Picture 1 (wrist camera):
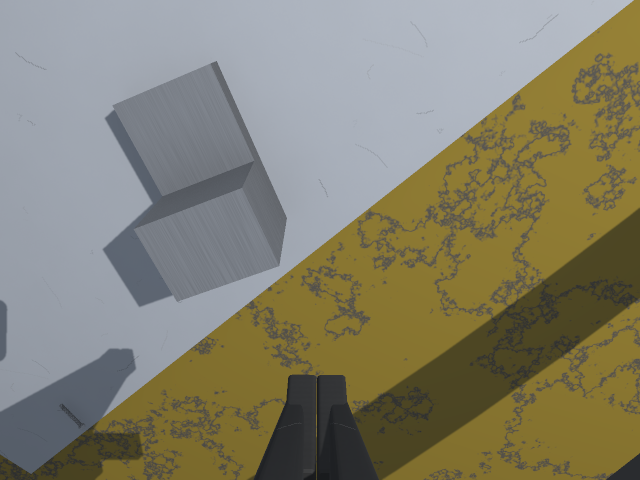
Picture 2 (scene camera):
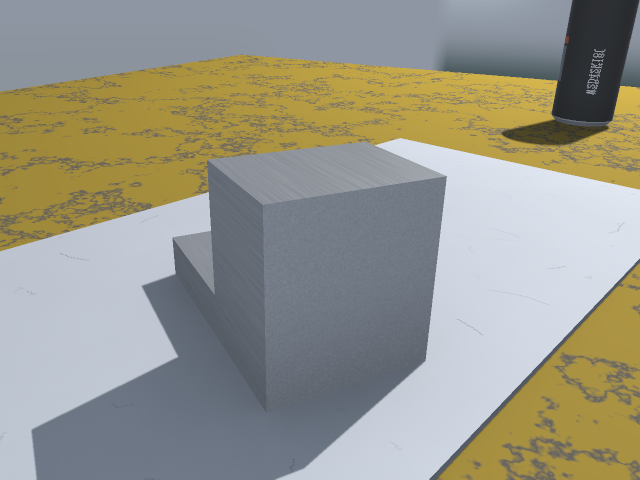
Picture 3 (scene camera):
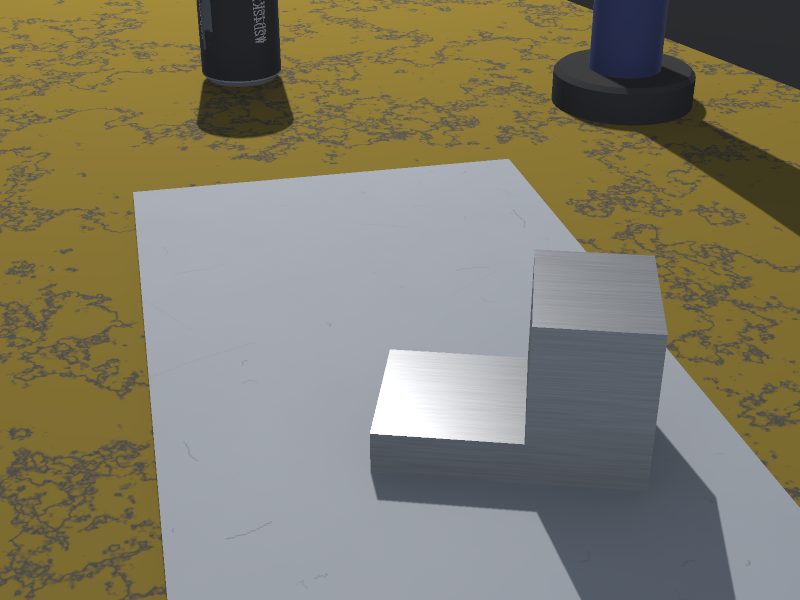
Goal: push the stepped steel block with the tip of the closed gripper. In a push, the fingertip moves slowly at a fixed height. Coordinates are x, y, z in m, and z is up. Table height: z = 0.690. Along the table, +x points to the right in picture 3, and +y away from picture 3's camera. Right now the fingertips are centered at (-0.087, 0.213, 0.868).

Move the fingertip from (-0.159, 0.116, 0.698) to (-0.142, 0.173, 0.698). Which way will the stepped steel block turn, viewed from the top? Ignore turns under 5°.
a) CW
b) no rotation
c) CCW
a
